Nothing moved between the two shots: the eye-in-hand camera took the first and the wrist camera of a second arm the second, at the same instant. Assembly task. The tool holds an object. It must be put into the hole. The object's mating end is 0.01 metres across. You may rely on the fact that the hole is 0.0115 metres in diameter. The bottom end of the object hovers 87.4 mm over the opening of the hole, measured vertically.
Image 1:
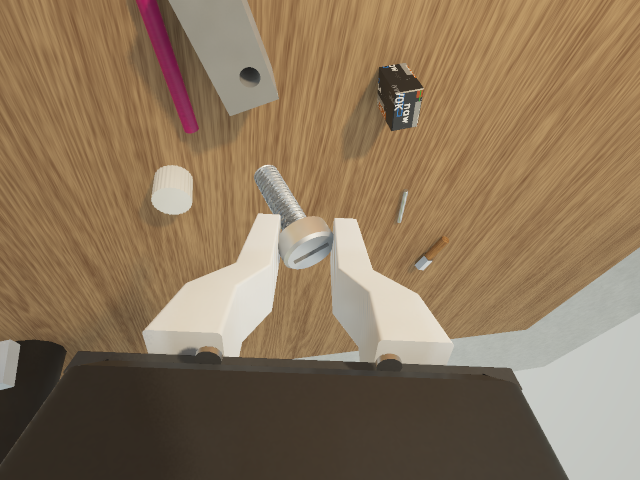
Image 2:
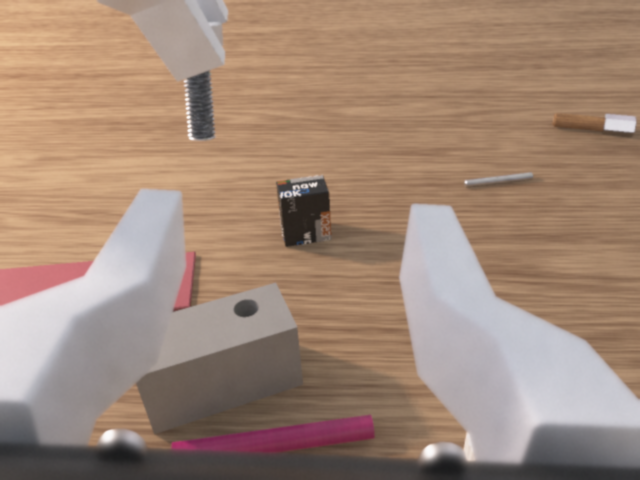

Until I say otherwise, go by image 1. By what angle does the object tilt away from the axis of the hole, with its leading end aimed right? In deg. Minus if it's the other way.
-16
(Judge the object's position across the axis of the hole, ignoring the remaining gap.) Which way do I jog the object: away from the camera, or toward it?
away
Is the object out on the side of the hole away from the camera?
No
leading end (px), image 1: (265, 174)
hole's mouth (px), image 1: (249, 77)
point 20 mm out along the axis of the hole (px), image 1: (252, 96)
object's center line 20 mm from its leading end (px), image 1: (286, 210)
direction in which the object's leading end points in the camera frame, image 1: [-0.46, -0.74, 0.49]
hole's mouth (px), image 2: (246, 308)
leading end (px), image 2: (202, 138)
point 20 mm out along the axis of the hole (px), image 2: (240, 275)
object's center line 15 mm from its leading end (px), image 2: (199, 96)
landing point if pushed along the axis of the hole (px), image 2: (233, 308)
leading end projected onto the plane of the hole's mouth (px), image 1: (249, 67)
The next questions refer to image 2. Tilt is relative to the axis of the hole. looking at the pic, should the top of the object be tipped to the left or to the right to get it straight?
left
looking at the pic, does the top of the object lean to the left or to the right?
right
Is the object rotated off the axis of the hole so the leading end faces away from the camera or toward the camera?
toward
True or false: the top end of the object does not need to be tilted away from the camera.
True
